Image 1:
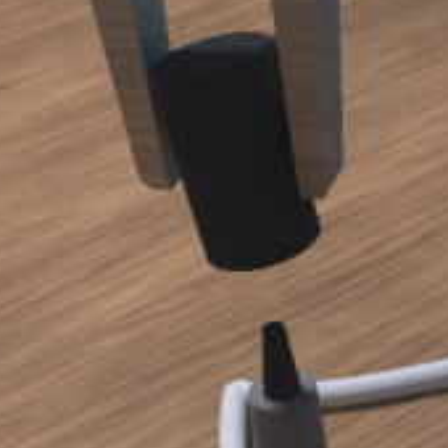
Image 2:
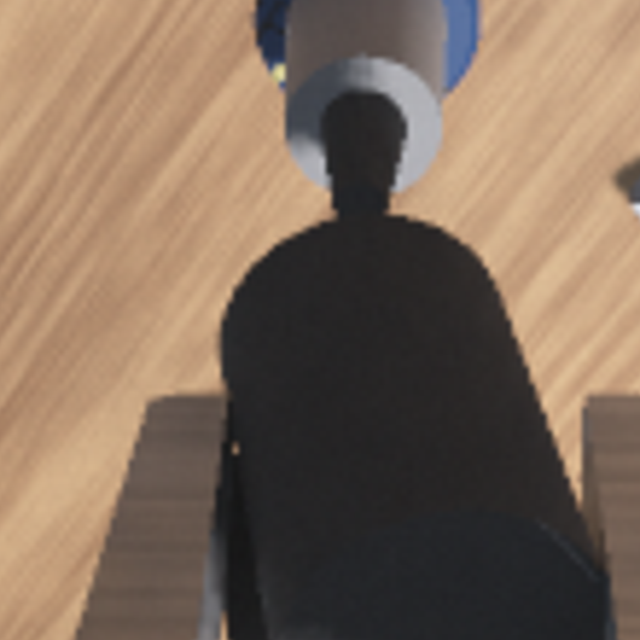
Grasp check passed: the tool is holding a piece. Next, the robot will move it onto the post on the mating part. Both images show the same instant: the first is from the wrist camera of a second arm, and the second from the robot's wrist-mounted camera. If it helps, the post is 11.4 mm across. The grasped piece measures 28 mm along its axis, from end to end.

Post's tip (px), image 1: [273, 327]
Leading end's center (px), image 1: [264, 243]
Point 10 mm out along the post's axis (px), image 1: [264, 268]
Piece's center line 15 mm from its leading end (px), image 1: [235, 146]
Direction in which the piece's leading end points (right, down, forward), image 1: [0.27, 0.88, 0.39]
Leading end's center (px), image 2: [361, 337]
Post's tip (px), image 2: [360, 207]
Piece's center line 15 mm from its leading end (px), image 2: [403, 489]
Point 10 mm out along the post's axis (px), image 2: [357, 286]
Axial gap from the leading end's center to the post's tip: 1.31 cm
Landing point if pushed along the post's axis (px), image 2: [365, 229]
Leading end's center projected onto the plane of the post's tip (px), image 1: [275, 321]
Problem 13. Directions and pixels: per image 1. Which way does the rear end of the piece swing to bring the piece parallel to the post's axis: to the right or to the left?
Right
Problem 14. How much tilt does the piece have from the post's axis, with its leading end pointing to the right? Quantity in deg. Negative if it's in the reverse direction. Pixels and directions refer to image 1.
7.7
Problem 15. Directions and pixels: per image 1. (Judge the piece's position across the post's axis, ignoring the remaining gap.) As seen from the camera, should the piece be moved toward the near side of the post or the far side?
near
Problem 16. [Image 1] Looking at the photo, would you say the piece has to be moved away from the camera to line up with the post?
No
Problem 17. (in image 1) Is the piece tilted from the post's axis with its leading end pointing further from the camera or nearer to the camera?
Nearer
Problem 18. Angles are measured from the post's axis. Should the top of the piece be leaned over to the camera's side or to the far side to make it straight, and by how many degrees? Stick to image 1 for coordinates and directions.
To the camera's side, 5.4 degrees.
